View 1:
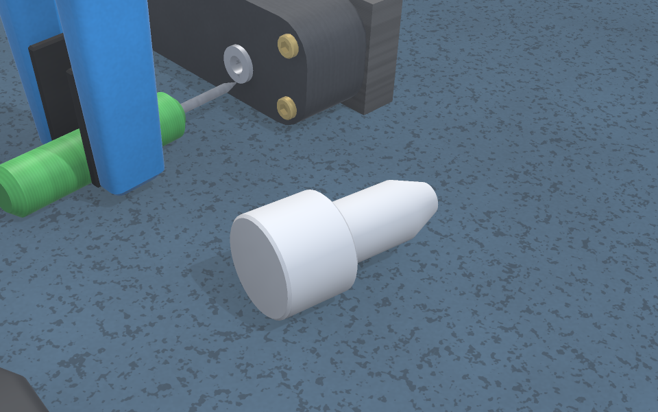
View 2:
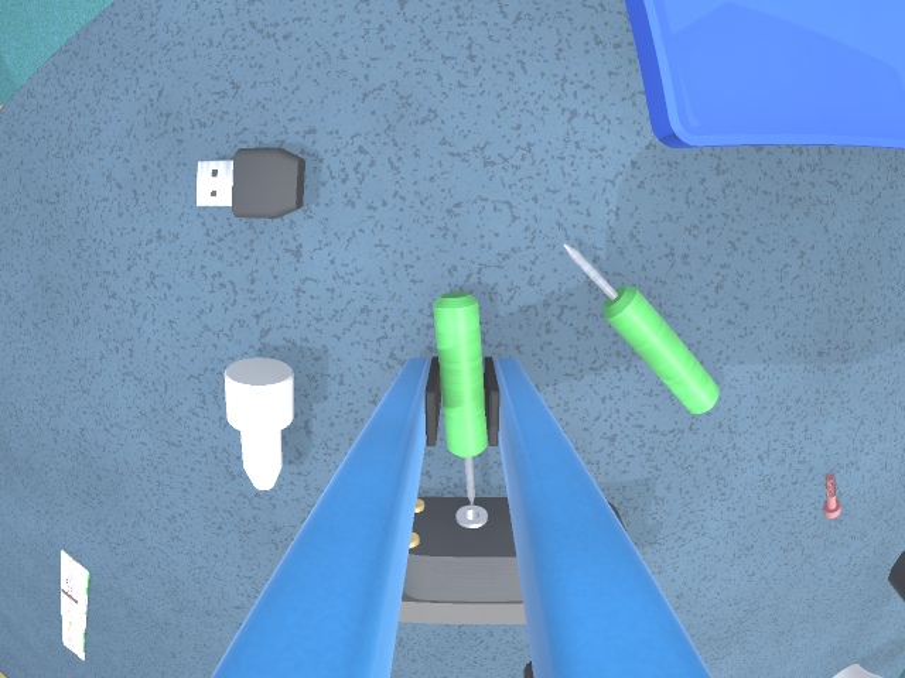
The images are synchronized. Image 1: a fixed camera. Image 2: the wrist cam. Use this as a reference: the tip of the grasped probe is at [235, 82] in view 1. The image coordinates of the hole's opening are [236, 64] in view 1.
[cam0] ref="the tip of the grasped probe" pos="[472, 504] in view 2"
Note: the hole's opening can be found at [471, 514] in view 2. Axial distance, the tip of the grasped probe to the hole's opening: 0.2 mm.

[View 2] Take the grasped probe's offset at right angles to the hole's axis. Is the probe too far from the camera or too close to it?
Too far from the camera, by 4.6 mm.
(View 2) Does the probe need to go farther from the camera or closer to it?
Closer to the camera, by 4.6 mm.
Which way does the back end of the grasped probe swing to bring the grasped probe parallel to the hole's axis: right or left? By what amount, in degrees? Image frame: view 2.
Right, 4.1 deg
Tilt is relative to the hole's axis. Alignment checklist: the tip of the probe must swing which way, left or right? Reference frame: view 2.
left
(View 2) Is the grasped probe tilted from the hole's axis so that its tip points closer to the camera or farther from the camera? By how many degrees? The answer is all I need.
Closer, 0.7 deg
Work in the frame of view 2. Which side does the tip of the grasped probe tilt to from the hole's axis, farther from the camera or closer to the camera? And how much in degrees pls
Closer, 0.7 deg
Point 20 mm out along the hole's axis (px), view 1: [166, 92]
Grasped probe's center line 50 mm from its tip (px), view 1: [57, 168]
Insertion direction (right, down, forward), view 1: [0.70, -0.39, 0.59]
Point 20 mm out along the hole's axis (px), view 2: [472, 457]
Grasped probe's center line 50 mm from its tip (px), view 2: [459, 345]
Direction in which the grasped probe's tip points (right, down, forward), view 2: [0.08, 0.94, 0.32]
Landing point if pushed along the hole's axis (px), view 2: [472, 504]
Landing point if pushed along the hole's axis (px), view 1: [236, 82]
